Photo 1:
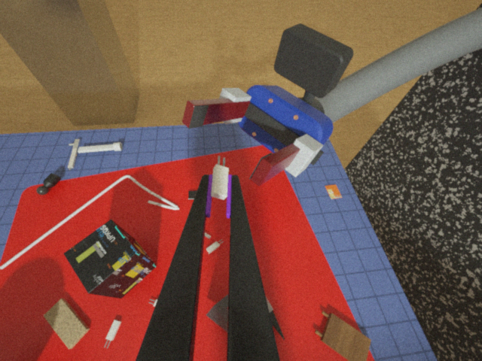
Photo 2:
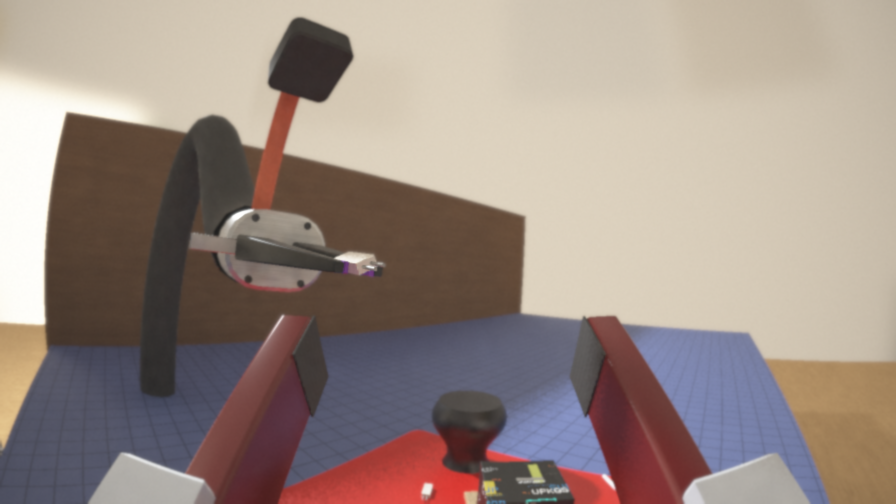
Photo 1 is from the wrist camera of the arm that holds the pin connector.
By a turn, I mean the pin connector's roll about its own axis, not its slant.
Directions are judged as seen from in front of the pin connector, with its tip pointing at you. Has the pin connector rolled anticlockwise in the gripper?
yes
